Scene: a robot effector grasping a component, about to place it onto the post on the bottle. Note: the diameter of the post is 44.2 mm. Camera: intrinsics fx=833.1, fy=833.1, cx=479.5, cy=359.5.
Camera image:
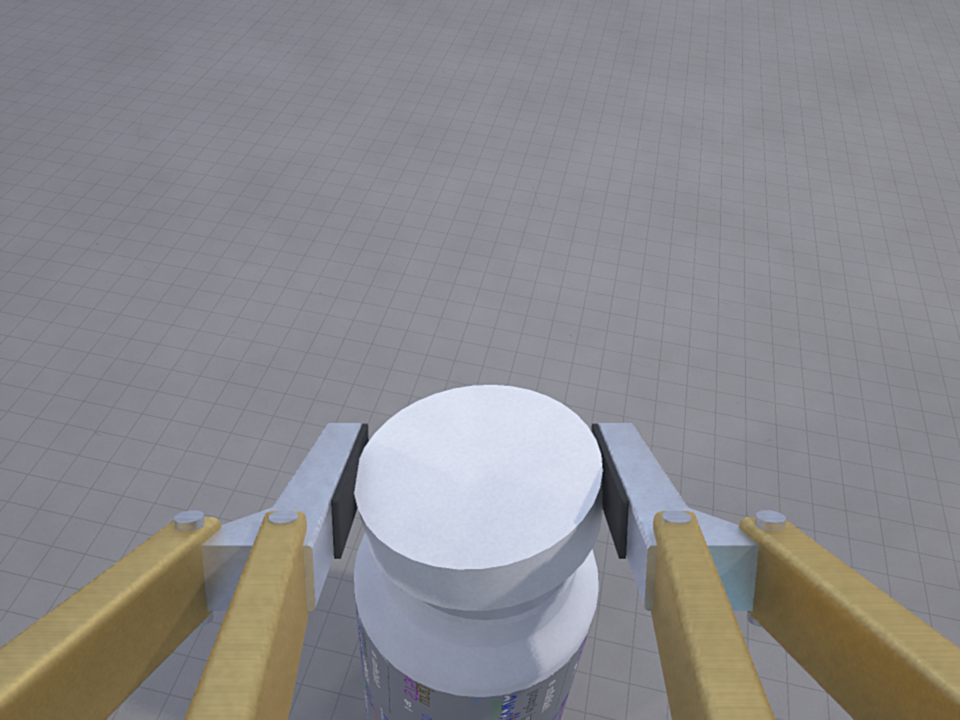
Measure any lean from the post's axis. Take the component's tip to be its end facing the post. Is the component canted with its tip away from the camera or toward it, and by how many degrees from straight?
Tip toward the camera, 5°
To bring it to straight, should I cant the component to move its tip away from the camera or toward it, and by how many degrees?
Tip away from the camera, 5°
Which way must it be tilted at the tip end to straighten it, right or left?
left
